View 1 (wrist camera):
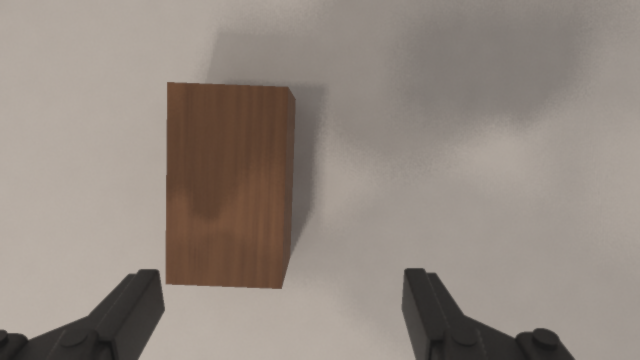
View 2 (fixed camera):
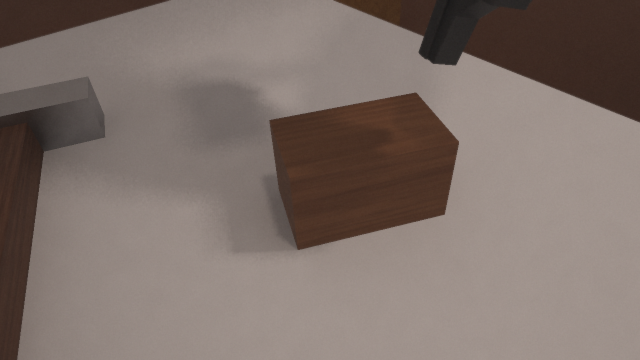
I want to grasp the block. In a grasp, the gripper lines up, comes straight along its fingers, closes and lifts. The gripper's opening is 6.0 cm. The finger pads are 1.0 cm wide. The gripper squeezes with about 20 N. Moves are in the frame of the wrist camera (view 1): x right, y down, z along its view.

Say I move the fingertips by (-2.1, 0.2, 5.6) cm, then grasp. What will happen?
It's held firmly, and lifts cleanly.
